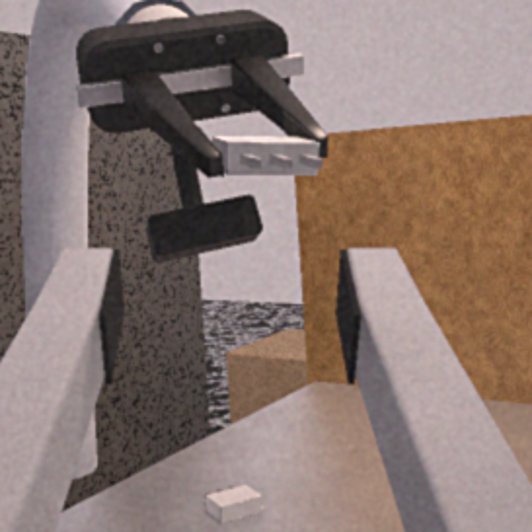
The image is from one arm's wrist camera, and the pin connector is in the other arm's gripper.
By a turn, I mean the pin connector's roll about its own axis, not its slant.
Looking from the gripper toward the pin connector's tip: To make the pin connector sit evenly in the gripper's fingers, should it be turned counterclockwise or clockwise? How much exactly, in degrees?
10° clockwise
